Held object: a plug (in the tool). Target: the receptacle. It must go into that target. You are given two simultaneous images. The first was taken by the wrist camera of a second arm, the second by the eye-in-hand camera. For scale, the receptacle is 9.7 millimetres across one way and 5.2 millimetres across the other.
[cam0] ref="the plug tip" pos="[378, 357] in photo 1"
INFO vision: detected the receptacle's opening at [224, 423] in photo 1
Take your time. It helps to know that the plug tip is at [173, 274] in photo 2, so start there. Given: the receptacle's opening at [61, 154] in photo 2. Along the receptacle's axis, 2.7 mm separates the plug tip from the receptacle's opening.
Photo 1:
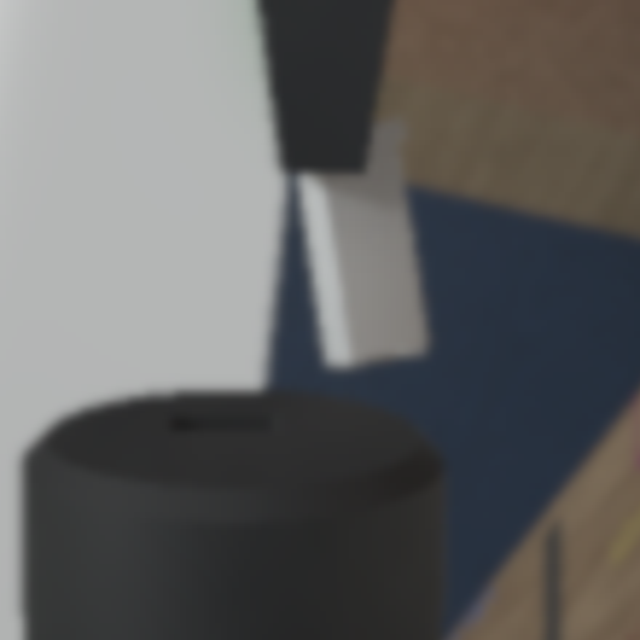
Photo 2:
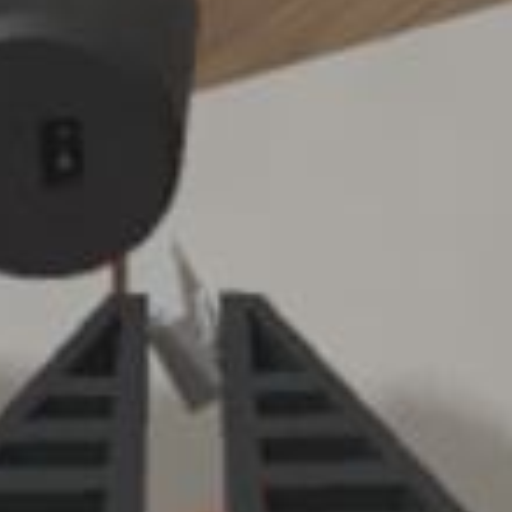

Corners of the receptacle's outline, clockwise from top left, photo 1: [170, 415], [279, 415], [280, 431], [168, 431]
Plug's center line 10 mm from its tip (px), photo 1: [362, 252]
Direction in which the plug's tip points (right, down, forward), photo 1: [0.15, 0.99, -0.05]
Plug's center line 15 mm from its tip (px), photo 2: [183, 333]
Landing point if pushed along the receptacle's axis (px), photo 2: [174, 261]
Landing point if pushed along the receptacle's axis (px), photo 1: [377, 385]

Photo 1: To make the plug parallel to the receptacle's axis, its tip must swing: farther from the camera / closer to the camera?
Farther

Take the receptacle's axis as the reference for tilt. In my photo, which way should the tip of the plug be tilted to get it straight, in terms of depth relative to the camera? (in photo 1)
Away from the camera

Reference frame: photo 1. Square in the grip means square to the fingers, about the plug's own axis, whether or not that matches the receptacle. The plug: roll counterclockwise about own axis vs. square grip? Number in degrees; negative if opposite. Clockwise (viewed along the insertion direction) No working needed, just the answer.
28

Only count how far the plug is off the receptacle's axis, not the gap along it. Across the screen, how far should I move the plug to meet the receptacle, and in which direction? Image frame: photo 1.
13.9 mm to the left

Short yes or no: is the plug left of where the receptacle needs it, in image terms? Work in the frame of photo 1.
No

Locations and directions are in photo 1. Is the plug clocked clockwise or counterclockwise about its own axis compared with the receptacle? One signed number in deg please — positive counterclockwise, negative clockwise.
28

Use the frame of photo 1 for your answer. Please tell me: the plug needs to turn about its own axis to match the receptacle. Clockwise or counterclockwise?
Clockwise

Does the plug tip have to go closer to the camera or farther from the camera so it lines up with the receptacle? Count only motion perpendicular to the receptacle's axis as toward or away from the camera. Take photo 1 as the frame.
Closer

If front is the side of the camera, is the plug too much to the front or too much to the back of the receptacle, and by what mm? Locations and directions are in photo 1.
Too much to the back, 14.3 mm.

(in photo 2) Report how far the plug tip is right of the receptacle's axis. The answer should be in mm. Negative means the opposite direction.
16.1

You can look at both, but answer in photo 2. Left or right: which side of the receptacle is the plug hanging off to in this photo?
right
